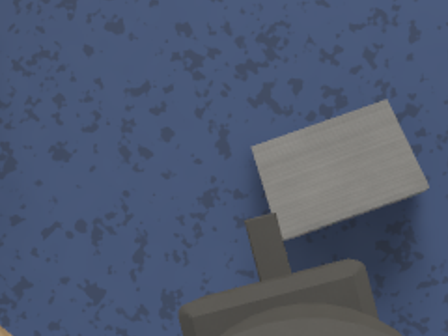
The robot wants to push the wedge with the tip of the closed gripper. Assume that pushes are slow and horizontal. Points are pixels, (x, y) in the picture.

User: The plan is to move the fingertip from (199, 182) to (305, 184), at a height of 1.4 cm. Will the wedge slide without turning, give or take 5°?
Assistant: Yes
